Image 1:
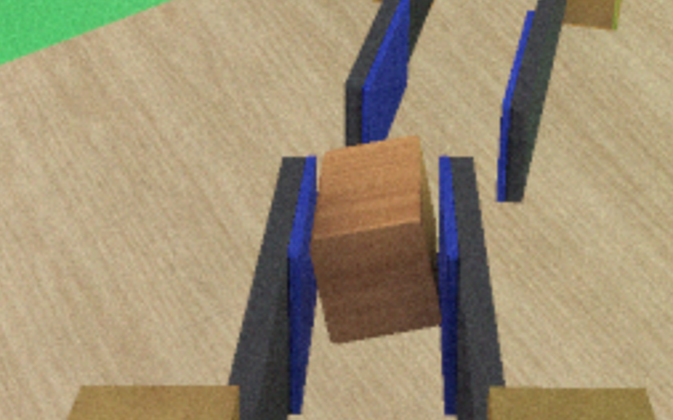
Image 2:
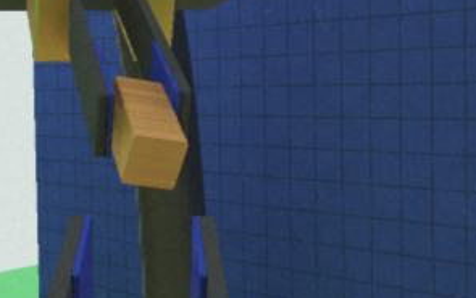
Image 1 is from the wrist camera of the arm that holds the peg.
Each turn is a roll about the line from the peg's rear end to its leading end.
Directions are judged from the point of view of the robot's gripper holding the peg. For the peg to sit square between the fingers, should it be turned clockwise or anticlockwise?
clockwise
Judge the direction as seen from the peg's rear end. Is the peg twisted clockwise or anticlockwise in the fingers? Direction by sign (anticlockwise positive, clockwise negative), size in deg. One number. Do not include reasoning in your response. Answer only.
+11
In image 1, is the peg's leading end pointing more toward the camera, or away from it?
away
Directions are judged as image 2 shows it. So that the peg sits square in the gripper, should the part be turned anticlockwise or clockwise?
anticlockwise
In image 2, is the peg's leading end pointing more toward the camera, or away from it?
toward
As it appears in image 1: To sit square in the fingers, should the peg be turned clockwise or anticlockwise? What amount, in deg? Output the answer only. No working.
clockwise, 11°
